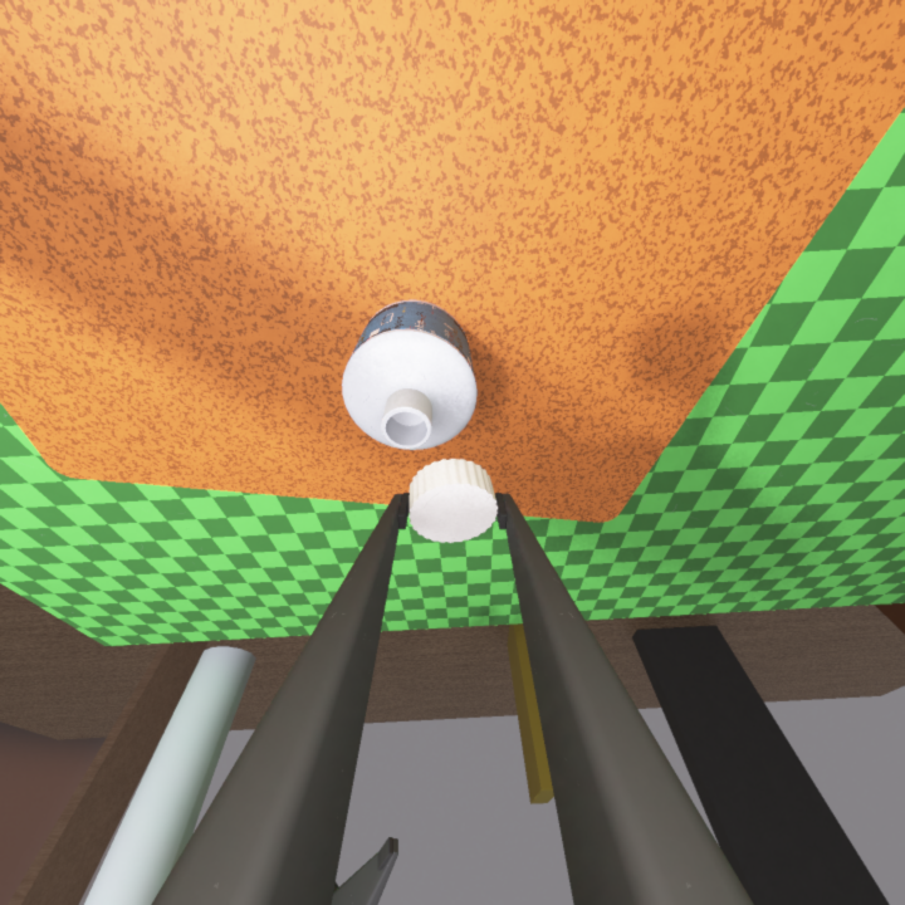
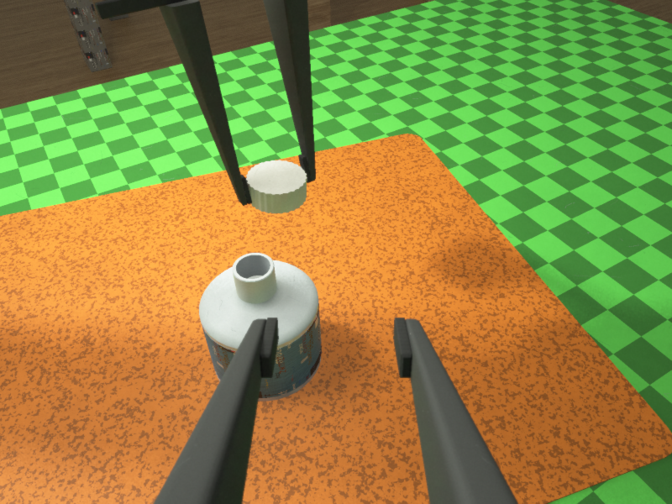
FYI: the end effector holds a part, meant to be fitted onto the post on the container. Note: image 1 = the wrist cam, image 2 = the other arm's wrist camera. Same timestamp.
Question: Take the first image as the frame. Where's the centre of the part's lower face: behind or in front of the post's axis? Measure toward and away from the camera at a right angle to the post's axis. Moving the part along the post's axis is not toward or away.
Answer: In front

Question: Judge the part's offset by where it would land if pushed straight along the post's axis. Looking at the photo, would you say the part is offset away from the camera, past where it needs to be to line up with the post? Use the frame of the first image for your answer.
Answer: No

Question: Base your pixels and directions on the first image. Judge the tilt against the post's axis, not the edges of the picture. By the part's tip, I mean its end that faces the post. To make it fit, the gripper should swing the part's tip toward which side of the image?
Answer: Right

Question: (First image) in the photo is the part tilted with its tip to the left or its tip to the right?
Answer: left

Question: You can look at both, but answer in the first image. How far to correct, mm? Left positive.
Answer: 20.3 mm
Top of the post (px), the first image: (406, 429)
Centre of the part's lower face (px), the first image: (450, 490)
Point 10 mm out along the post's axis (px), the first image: (404, 441)
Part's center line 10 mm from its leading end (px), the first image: (453, 509)
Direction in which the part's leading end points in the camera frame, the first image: [-0.09, -0.63, 0.77]
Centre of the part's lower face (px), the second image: (277, 195)
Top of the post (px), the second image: (253, 266)
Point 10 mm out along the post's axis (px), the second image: (251, 254)
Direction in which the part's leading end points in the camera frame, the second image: [-0.04, 0.74, 0.67]
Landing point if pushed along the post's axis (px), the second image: (283, 253)
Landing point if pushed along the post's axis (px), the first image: (448, 426)
